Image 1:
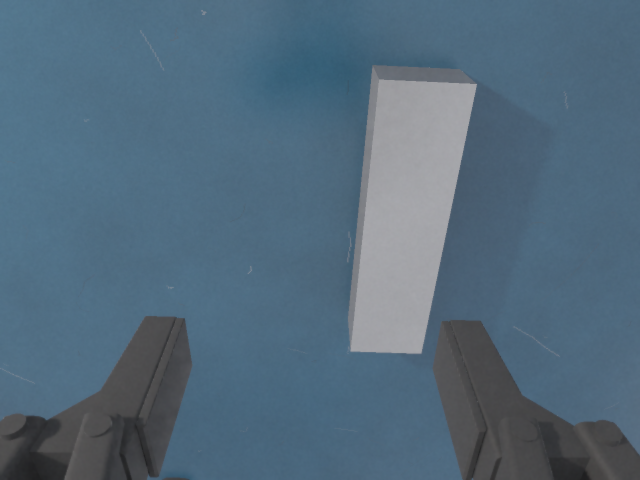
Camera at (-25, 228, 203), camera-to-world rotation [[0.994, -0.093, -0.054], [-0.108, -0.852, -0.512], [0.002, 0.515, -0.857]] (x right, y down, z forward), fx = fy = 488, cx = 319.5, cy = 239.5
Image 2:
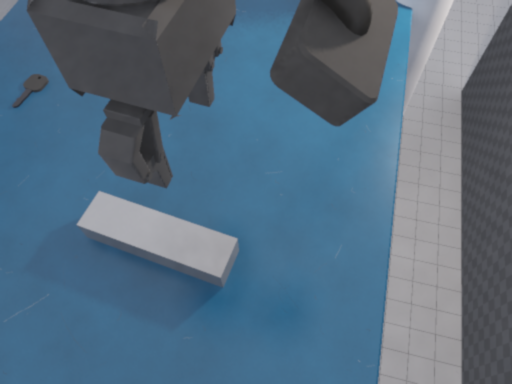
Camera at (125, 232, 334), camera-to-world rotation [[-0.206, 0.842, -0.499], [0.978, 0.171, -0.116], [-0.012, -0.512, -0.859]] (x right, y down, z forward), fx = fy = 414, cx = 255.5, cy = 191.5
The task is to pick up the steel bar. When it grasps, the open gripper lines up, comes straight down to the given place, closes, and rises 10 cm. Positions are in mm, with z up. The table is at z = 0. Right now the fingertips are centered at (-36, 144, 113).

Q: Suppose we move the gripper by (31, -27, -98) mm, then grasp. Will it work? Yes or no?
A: Yes

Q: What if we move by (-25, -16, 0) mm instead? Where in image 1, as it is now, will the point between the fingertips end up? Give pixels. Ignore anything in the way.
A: (227, 394)

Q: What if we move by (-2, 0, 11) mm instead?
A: (303, 376)
